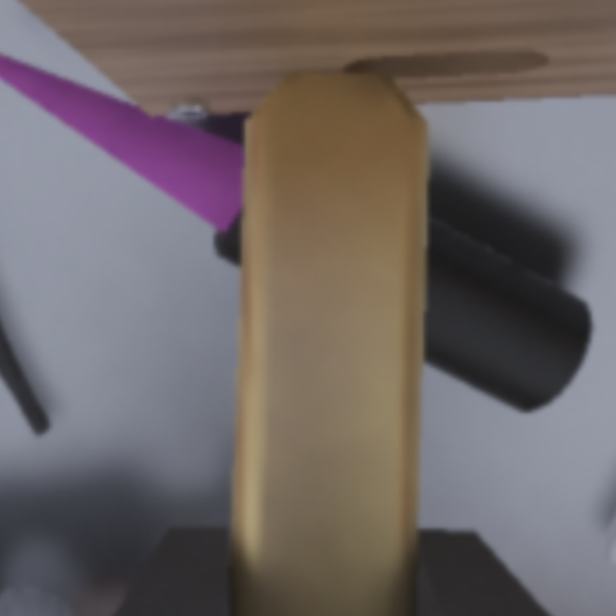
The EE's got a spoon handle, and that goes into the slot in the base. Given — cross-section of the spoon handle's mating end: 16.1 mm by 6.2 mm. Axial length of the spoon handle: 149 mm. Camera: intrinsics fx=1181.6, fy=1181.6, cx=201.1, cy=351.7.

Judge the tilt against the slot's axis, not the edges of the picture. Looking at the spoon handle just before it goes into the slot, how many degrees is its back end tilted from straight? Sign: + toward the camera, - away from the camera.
+2.0°

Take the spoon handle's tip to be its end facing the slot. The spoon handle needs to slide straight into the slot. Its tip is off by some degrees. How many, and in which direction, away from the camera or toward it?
2.0 degrees, away from the camera.

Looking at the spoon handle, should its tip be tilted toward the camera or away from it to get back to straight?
toward

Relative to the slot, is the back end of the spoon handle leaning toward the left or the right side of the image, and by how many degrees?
Toward the left side, 1.6 degrees

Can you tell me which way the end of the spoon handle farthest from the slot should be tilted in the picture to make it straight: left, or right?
Right

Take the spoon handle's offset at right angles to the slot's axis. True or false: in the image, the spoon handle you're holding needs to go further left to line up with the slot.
False

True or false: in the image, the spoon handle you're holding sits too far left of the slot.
True

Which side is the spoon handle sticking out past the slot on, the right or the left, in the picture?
left
